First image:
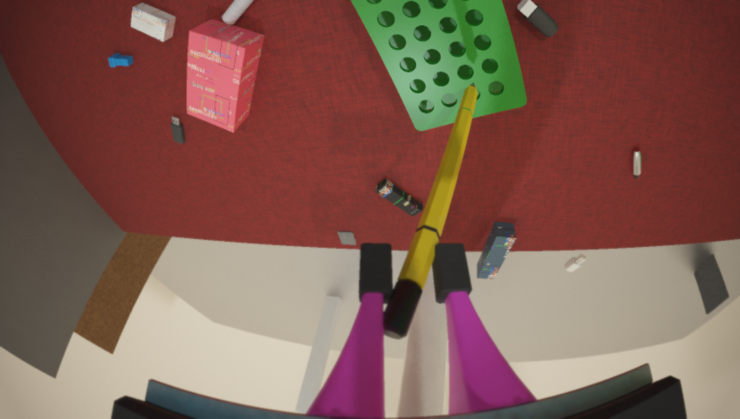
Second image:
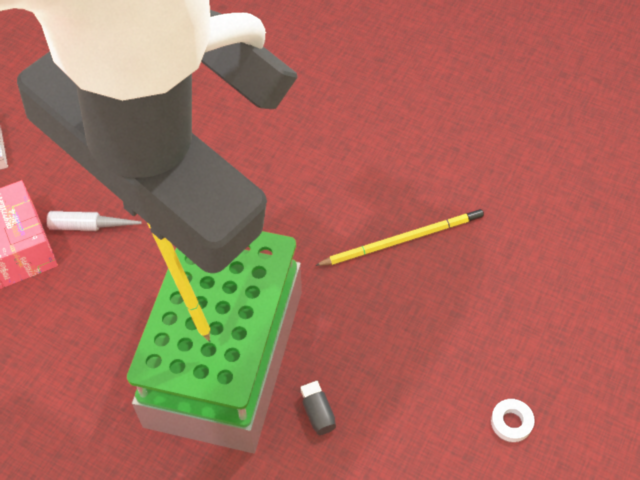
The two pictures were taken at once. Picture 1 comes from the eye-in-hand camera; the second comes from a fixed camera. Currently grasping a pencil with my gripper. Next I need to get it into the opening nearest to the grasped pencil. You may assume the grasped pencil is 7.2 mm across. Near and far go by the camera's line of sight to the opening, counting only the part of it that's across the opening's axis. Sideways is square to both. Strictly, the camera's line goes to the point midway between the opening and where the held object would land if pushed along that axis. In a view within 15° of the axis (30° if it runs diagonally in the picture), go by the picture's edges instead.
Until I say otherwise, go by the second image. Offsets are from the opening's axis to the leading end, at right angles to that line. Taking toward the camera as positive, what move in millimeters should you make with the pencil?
-2.8 mm
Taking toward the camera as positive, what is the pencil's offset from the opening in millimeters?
2.8 mm
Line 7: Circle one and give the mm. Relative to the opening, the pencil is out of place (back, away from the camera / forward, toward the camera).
Forward, toward the camera, 2.8 mm
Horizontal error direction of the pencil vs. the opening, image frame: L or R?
R
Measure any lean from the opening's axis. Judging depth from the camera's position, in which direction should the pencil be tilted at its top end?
Toward the camera's position
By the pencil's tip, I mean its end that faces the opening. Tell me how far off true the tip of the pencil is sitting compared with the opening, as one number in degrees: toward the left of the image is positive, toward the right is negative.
-7°
